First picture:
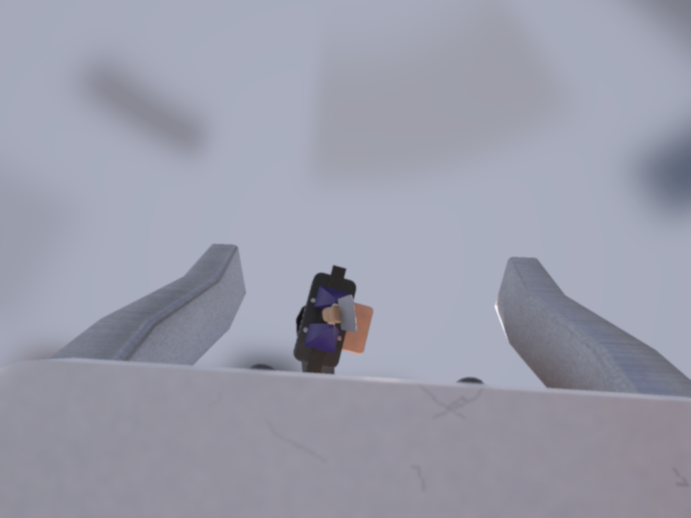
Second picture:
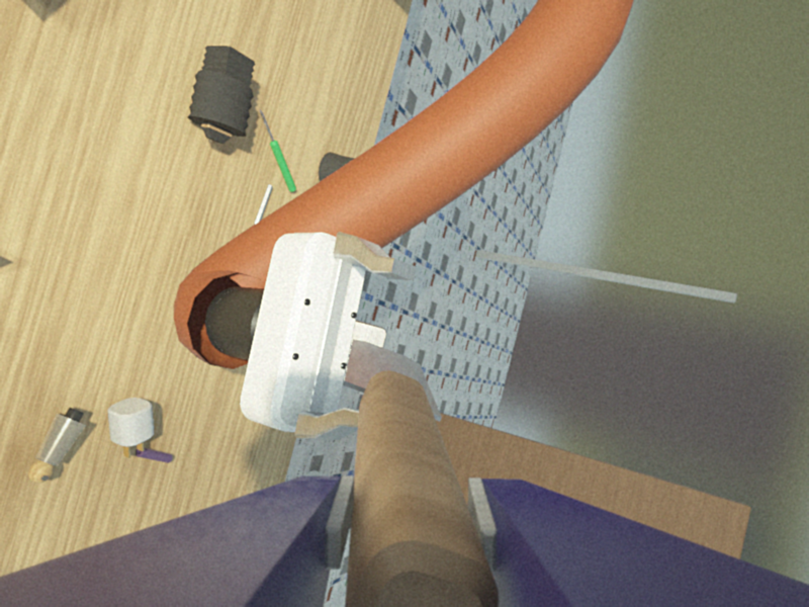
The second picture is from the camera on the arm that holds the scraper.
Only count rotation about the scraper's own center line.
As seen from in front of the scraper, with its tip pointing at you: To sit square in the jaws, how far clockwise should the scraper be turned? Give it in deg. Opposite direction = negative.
21
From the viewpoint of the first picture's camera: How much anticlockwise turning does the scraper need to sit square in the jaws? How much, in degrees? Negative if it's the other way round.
-21
